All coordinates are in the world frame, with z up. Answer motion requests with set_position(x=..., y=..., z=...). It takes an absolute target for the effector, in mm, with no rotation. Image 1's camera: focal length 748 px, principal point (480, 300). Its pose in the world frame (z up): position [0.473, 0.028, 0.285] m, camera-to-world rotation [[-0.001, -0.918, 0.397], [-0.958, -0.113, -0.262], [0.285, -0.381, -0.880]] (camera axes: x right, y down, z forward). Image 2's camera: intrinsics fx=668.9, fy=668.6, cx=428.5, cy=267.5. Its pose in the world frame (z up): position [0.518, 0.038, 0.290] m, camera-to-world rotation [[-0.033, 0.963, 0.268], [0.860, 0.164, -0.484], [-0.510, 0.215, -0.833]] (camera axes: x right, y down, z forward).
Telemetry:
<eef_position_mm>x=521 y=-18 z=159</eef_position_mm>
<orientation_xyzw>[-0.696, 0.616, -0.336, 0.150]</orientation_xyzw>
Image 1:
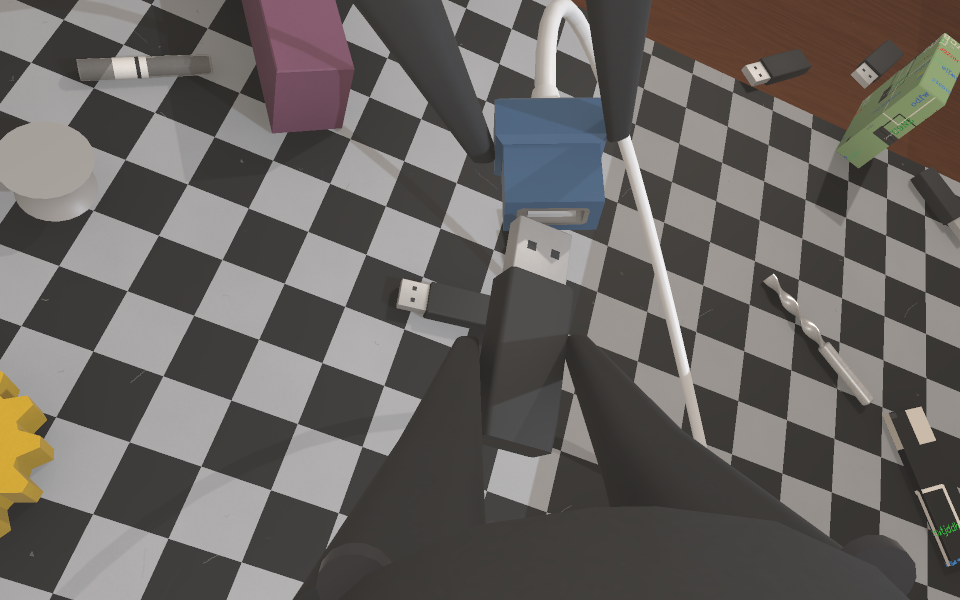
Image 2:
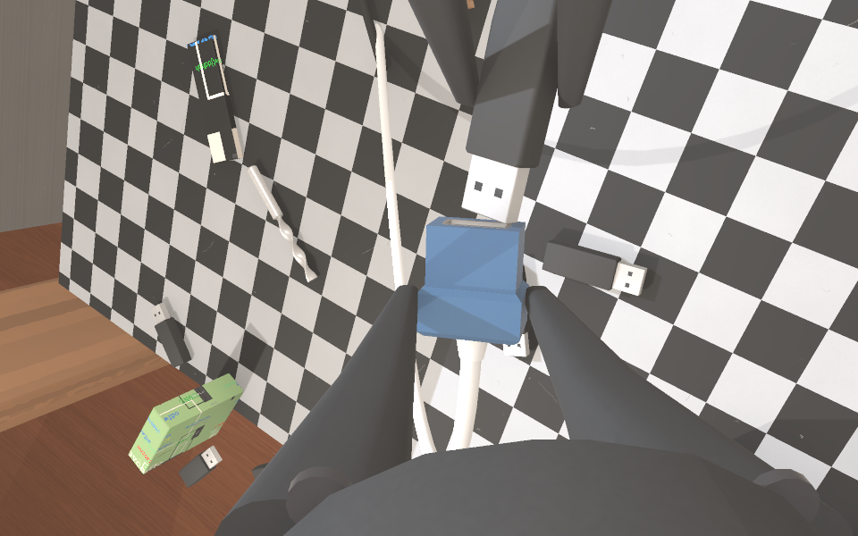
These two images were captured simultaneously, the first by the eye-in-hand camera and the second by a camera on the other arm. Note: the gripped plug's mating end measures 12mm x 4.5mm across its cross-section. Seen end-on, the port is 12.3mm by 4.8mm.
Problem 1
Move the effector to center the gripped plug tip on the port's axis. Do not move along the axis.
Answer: set_position(x=521, y=-19, z=162)
